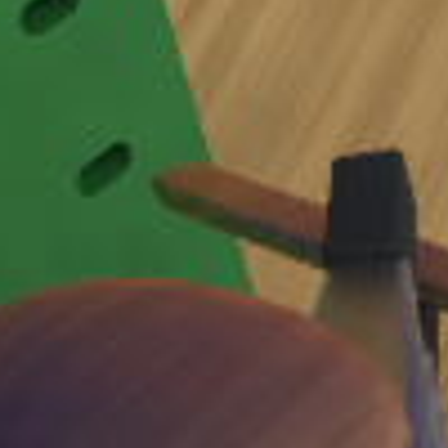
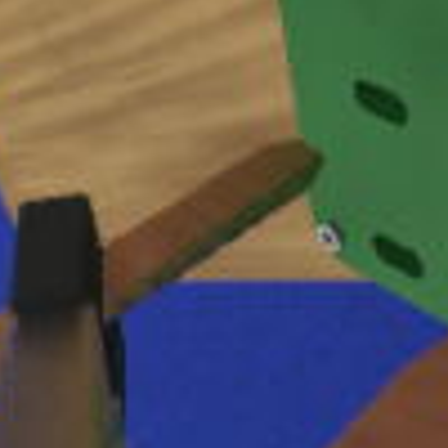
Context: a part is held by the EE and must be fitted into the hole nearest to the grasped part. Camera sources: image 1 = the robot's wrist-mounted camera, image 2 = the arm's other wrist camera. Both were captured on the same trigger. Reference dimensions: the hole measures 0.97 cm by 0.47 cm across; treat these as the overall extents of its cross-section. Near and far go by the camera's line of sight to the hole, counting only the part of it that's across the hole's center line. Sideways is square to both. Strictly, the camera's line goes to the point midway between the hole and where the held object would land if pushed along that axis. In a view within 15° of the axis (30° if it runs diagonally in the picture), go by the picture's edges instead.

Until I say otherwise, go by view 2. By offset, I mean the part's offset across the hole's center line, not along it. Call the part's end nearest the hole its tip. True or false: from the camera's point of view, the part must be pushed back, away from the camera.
False
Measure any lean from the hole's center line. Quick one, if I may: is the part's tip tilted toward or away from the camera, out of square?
Away
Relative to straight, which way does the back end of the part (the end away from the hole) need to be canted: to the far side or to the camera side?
Far side
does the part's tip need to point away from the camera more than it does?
no
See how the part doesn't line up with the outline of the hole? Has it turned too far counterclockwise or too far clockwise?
clockwise
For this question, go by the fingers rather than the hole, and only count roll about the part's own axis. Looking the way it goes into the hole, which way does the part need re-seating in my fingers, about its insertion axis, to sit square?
Counterclockwise
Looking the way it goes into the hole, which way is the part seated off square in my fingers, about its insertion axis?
Clockwise
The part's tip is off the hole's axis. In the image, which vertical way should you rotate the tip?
Down
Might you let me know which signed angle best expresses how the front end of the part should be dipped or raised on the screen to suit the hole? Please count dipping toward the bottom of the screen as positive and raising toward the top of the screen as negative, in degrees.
+3°
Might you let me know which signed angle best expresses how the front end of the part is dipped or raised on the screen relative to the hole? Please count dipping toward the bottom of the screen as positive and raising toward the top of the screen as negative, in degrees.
-3°
